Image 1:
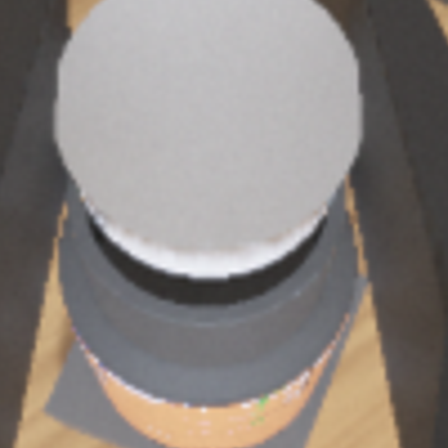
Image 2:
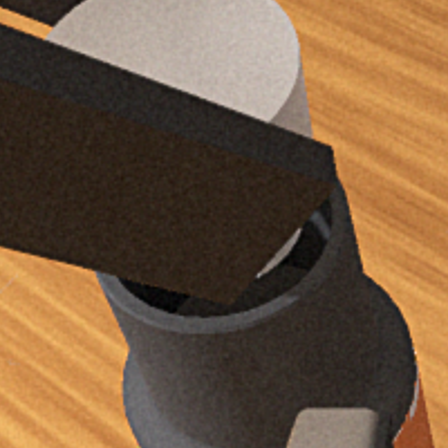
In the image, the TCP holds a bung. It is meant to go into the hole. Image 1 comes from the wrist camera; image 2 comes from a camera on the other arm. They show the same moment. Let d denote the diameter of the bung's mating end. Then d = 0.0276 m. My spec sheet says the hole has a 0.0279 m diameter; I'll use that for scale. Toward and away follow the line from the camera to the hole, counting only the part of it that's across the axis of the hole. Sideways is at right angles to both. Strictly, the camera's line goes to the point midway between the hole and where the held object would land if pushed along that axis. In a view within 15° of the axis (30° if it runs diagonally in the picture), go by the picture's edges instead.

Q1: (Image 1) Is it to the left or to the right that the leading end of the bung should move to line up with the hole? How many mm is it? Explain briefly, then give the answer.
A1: Leading end at (207, 185), hole at (206, 188)
Gap along the axis ≈ 1.2 mm
Pushed straight in, it lands at (207, 188)
Its miss has a component of 1.2 px to the right
Scale that way ≈ 8.89 px/mm
Offset = 1.2 / 8.89 = 0.1 mm
Answer: left, 0.1 mm
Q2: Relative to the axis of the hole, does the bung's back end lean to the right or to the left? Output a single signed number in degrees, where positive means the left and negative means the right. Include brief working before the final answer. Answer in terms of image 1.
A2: Leading end at (207, 185)
20 mm back along its center line: (208, 123)
If it were straight, that would be at (206, 123)
The difference has a component of 1.3 px to the right
At about 10.23 px/mm, that's 1.3 / 10.23 = 0.1 mm
Its back end leans asin(0.1 / 20) = 0° that way
Answer: 0
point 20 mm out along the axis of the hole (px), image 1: (205, 127)
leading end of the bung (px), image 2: (217, 219)
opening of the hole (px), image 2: (219, 225)
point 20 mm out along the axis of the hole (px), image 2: (181, 112)
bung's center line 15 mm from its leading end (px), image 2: (189, 137)
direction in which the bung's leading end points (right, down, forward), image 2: [0.03, 0.52, 0.86]
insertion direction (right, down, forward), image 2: [0.03, 0.52, 0.85]
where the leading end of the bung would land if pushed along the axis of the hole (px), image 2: (219, 226)
